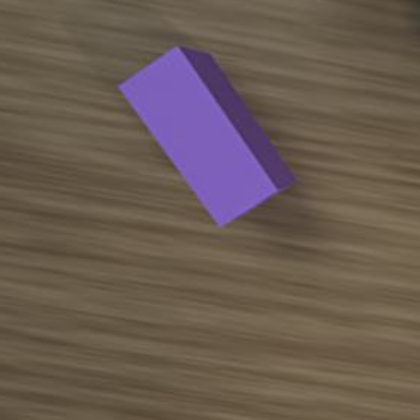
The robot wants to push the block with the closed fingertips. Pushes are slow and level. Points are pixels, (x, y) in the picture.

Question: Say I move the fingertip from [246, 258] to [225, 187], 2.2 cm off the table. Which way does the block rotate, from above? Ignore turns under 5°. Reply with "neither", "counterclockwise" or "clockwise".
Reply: neither
